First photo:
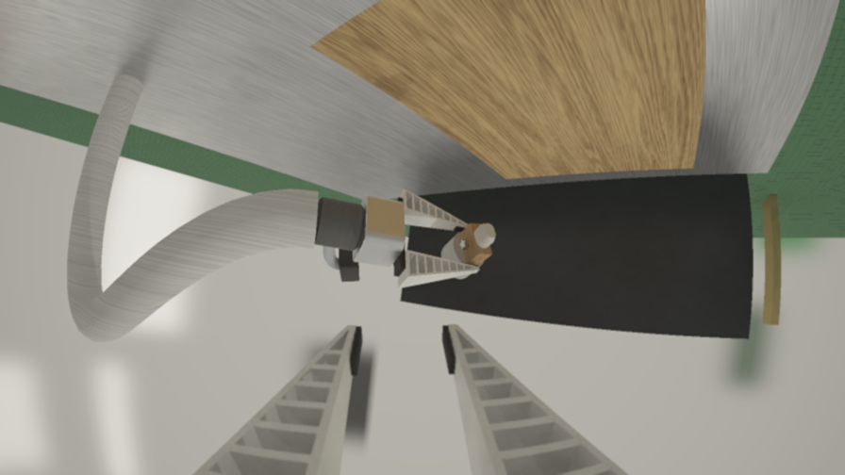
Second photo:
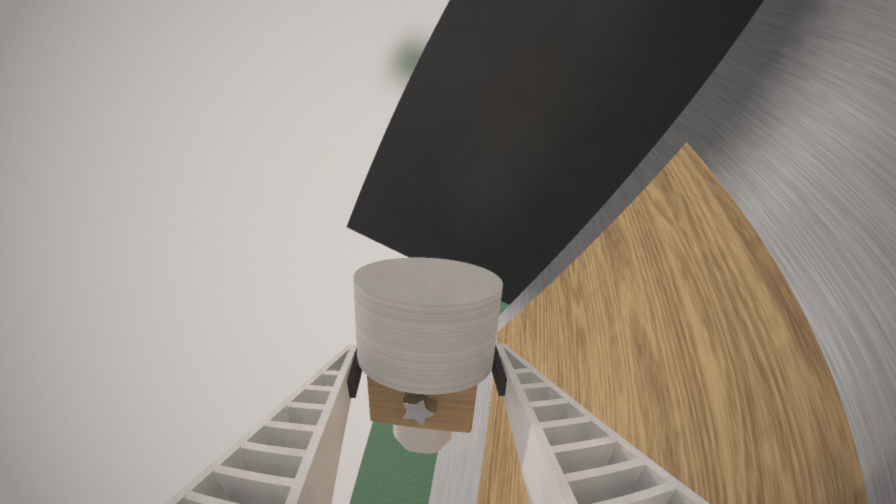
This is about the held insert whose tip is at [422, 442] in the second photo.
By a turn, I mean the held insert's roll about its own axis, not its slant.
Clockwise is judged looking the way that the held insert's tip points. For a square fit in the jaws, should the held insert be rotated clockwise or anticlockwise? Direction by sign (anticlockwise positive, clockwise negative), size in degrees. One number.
+8
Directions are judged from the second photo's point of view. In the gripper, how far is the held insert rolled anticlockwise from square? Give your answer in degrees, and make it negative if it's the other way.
-8
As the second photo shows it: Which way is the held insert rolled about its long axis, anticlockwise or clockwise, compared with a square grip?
Clockwise
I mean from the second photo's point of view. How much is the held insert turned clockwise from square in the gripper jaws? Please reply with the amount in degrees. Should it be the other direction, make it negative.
+8
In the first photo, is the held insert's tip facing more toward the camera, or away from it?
Toward
